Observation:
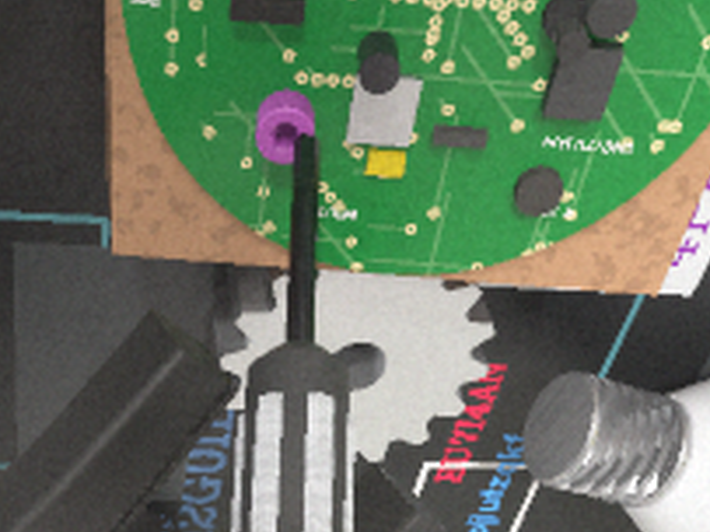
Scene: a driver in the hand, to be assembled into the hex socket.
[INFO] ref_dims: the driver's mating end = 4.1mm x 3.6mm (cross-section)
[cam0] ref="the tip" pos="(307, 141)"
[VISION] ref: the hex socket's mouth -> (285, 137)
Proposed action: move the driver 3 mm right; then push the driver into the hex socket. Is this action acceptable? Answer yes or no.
No. That move goes the wrong way. Swing the driver's rear end 20.2 degrees towards the camera, pivoting on its tip. Move the driver 3 mm left. Then guide it straight in.
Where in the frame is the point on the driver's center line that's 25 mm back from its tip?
(301, 280)
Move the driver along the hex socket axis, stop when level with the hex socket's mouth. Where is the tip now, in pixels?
(307, 134)
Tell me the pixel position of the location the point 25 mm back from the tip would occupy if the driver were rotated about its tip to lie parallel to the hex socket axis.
(308, 233)
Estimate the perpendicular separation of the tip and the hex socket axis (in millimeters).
3
